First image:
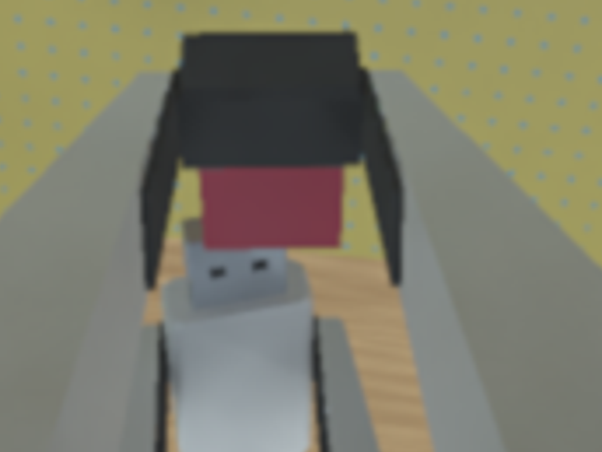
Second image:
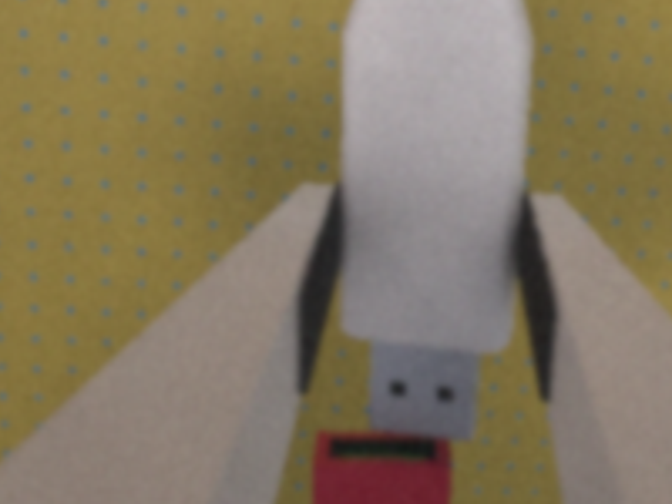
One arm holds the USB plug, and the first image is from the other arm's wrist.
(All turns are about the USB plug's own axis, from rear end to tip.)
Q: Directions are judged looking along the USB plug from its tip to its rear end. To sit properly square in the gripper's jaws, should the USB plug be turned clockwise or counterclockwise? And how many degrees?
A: 11 deg clockwise

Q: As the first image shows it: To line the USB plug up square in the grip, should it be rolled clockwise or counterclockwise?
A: clockwise

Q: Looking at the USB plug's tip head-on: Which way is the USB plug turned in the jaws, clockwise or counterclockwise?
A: counterclockwise
